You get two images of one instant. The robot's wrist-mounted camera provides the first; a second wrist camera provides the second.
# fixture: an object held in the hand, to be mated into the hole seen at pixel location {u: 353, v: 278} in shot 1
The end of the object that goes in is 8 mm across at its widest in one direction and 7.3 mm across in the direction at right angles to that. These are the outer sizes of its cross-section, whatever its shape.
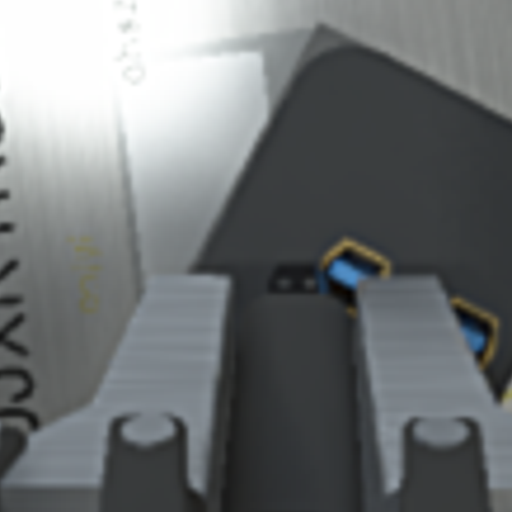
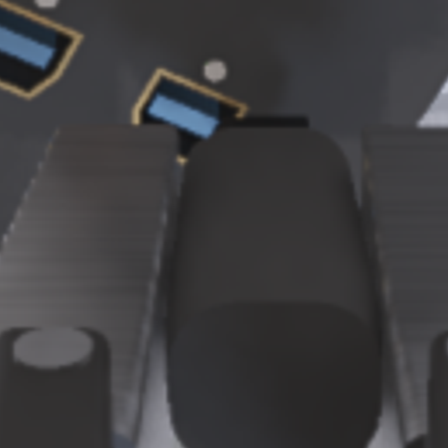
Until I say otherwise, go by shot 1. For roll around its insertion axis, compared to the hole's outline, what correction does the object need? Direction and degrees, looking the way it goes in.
Clockwise 28°
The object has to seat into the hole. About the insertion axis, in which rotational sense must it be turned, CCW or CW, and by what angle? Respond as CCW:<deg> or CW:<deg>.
CW:28
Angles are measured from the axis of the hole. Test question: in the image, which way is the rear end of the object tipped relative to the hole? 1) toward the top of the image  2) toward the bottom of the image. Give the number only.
2
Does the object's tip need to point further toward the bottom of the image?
Yes
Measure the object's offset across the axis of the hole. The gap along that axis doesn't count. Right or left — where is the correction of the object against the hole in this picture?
Right
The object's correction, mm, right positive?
7.8 mm
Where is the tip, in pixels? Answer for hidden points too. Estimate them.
x=297, y=284
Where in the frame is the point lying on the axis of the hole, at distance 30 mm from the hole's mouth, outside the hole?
x=363, y=324
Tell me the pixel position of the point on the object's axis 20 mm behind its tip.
x=295, y=369
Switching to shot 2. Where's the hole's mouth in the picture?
x=182, y=121
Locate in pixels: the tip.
x=264, y=153
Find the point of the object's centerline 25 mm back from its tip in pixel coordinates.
x=268, y=244
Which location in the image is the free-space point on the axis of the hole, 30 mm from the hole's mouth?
x=169, y=338
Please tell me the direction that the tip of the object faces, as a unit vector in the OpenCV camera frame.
[0.00, -0.10, 1.00]
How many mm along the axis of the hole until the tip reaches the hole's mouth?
5.2 mm
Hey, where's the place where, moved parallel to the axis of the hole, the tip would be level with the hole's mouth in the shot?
x=264, y=121
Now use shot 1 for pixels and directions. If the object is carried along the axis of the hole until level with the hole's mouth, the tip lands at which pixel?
x=297, y=278
